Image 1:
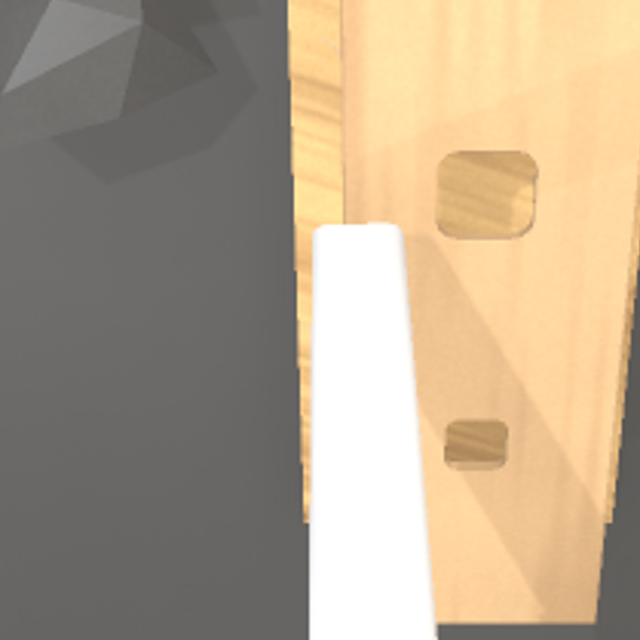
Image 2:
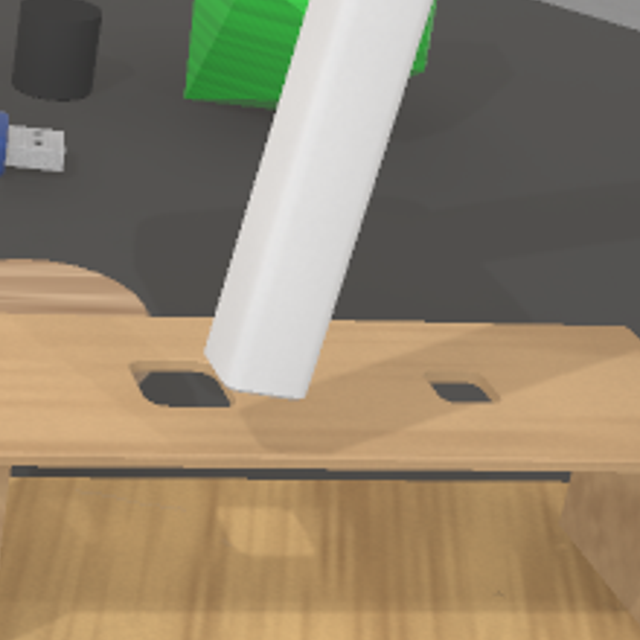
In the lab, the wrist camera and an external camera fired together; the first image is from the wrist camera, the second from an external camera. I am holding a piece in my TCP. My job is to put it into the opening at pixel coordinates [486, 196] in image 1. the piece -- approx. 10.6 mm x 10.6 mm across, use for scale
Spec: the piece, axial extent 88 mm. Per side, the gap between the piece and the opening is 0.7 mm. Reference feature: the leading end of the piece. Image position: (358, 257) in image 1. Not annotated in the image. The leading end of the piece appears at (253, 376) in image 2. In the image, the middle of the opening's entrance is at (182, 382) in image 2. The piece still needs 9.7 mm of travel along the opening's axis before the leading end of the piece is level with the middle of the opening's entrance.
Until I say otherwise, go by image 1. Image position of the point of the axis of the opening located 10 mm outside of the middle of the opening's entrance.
(493, 237)
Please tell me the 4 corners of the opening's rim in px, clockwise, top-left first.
(438, 152), (538, 152), (533, 239), (436, 240)
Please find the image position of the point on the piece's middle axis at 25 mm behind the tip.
(363, 409)
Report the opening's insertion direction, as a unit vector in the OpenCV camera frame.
[0.00, -0.46, 0.89]
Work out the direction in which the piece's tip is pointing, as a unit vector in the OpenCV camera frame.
[-0.03, -0.58, 0.82]
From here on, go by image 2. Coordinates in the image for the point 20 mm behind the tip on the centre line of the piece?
(300, 224)
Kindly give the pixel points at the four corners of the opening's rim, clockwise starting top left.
(125, 358), (214, 360), (242, 407), (148, 405)
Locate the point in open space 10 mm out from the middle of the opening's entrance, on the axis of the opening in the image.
(193, 312)
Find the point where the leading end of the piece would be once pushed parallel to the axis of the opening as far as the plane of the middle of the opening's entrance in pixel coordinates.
(240, 447)
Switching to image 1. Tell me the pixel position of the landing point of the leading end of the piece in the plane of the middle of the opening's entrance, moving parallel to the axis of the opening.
(358, 218)
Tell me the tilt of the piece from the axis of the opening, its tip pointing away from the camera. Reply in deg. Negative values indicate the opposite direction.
-8
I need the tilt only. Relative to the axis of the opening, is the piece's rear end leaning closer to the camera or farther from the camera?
Farther
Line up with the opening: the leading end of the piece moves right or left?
Right
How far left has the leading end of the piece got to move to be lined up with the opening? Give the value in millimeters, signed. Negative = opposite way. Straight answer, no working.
-15.9
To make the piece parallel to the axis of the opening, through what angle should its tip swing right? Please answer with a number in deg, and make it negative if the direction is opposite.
1
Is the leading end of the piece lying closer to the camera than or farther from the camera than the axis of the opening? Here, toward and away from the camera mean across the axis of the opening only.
Farther
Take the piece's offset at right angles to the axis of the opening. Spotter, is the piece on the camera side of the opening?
No
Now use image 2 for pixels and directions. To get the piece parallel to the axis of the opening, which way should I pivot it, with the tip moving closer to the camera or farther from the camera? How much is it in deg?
4° farther
